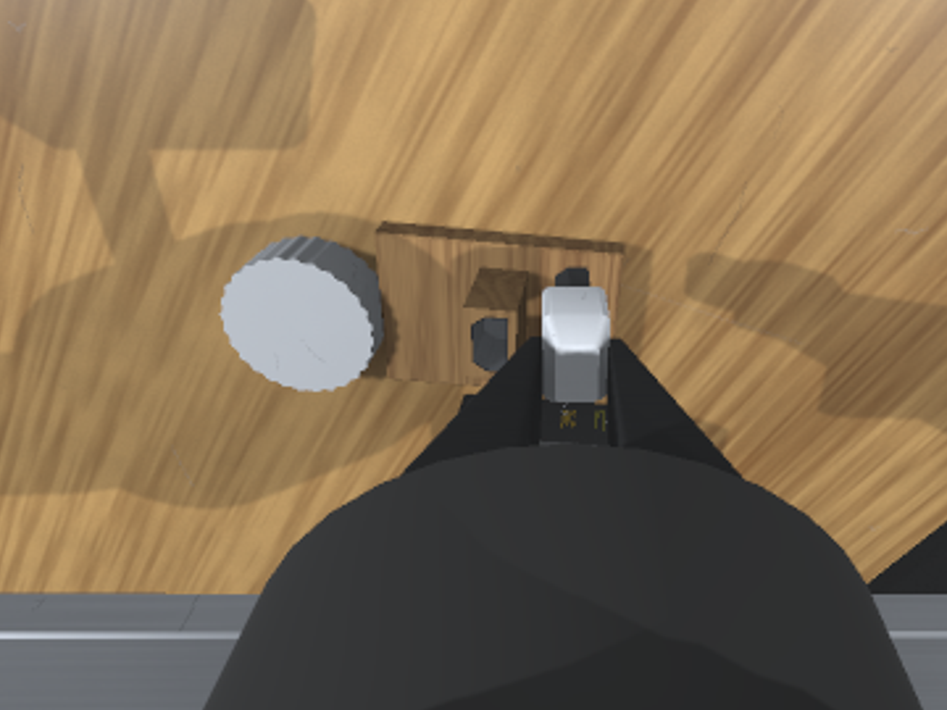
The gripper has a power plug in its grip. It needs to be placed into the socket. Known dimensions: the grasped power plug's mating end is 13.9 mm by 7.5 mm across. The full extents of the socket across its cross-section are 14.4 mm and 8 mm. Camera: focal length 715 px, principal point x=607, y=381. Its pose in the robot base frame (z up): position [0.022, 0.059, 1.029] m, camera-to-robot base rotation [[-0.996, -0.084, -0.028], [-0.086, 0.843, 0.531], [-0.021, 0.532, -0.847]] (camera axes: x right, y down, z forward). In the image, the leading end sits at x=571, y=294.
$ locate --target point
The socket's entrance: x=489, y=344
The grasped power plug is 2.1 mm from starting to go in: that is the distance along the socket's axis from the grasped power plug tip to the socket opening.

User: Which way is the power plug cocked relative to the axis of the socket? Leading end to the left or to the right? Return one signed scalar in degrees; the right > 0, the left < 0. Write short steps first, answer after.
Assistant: Leading end at x=571, y=294
30 mm back along its center line: x=575, y=361
If it were straight, that would be at x=561, y=361
The difference has a component of 14.2 px to the right
At about 5.14 px/mm, that's 14.2 / 5.14 = 2.8 mm
Its rear end leans asin(2.8 / 30) = 5° that way, so its leading end points to the left
=> -5
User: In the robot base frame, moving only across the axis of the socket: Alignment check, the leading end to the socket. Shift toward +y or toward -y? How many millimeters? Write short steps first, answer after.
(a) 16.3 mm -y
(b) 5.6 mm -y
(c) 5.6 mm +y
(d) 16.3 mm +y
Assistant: Move to the right ≈ -15.7 mm, along [-0.98, 0.18, 0.00]
Move away from the viewer ≈ 19.5 mm, along [0.18, 0.98, 0.00]
y: -15.7 × 0.18 + 19.5 × 0.98 = 16.3 mm
=> d
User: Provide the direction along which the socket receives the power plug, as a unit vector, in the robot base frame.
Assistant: [0.00, 0.00, -1.00]
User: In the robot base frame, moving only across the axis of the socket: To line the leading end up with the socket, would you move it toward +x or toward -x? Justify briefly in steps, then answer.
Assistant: Move to the right ≈ -15.7 mm, along [-0.98, 0.18, 0.00]
Move away from the viewer ≈ 19.5 mm, along [0.18, 0.98, 0.00]
x: -15.7 × -0.98 + 19.5 × 0.18 = 18.9 mm
=> +x
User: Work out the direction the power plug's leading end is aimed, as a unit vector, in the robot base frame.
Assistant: [0.09, 0.01, -1.00]
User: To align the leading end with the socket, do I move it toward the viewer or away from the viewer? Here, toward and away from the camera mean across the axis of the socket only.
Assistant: Away
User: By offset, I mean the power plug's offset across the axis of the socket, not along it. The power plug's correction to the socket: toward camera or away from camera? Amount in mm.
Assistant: Away from camera, 19.5 mm.
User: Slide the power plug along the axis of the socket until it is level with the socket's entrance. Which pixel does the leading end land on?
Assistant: x=571, y=291
